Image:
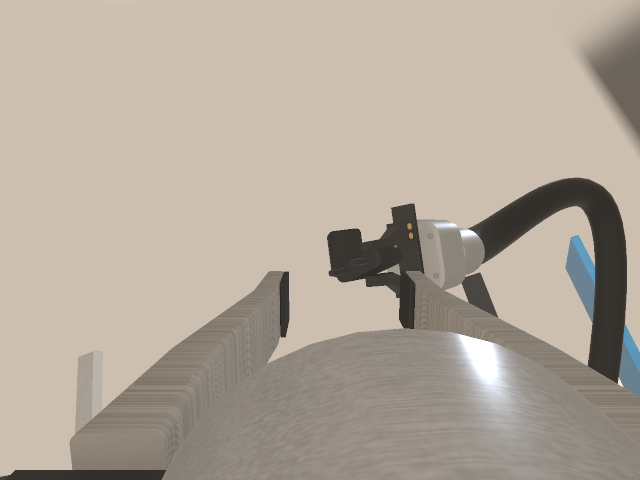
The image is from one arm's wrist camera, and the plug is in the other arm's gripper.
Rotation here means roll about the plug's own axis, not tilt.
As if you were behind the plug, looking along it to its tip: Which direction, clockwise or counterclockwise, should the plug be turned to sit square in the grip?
counterclockwise
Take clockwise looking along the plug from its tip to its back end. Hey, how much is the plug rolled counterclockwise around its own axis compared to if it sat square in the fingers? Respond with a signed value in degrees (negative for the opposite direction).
16.5
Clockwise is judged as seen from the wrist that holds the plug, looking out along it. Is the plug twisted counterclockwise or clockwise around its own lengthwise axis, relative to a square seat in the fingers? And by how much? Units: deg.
clockwise, 16.5°
